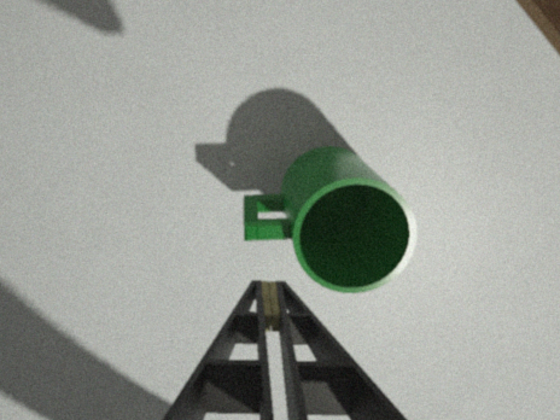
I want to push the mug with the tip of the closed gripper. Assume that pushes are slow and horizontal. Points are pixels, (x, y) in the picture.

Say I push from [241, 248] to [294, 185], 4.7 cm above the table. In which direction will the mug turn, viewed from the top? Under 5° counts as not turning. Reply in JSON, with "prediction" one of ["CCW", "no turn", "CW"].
{"prediction": "CW"}
